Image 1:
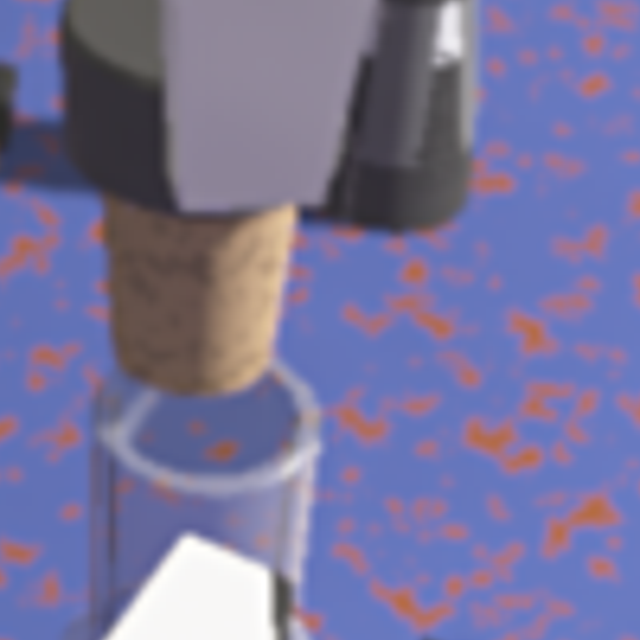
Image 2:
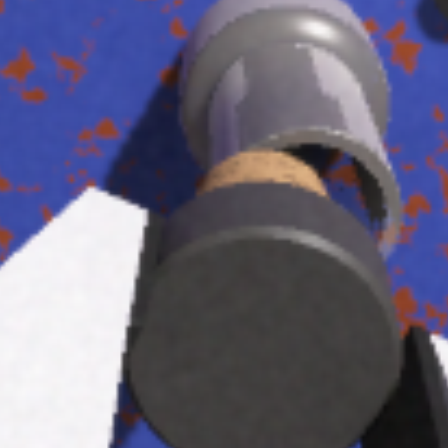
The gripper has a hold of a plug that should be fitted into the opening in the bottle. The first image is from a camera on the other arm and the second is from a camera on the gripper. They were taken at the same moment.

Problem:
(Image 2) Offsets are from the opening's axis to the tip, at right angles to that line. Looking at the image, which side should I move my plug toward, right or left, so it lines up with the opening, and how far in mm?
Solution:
Right, 6.7 mm

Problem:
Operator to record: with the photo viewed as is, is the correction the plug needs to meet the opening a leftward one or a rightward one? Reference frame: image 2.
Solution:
Rightward

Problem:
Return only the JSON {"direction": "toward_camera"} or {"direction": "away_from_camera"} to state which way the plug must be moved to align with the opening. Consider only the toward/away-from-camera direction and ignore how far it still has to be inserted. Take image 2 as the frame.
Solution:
{"direction": "away_from_camera"}

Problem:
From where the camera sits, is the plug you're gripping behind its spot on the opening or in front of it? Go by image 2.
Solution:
In front

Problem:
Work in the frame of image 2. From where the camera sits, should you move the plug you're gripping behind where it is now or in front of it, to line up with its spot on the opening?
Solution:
Behind

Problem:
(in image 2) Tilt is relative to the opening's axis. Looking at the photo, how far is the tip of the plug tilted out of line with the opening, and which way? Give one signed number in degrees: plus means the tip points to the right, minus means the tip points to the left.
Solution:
2.6°

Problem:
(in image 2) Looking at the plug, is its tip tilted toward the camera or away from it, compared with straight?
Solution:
away

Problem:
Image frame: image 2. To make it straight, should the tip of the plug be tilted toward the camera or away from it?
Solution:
The tip should be tilted 2.0° toward the camera.

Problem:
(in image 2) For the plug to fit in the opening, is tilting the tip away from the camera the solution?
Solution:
No
